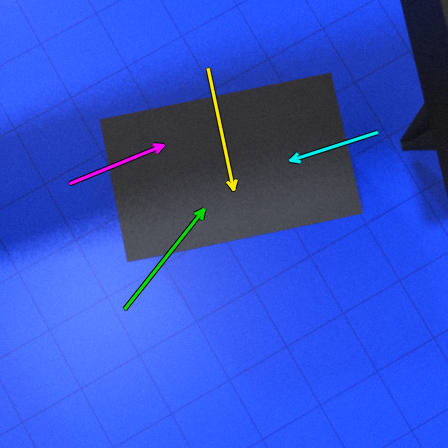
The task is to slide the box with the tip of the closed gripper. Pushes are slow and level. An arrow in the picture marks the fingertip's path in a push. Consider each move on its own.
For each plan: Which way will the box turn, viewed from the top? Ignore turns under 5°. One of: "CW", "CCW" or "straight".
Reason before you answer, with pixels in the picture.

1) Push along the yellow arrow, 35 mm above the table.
Center of mass: (229, 176)
Path: (208, 69) to (233, 189)
The line of the push goes through the center of mass.
That leaves almost no lever to turn it.
Answer: straight

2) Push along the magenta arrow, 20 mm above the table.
Center of mass: (229, 176)
Path: (70, 183) to (162, 145)
Looking along the push, its line passes 28 mm left of the center of mass.
Pushing on the left turns it clockwise.
Answer: CW
